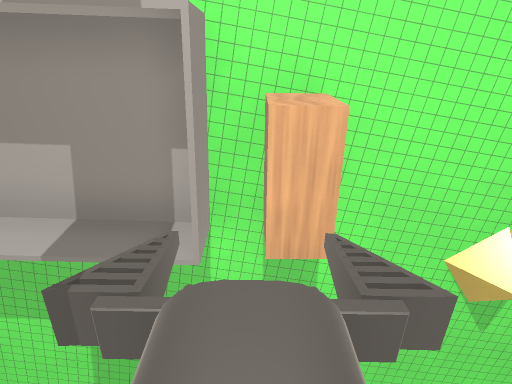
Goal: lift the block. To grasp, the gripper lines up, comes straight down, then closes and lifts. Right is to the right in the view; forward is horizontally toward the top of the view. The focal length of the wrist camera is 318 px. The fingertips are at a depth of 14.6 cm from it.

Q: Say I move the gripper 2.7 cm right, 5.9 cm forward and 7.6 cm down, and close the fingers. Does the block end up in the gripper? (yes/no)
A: no
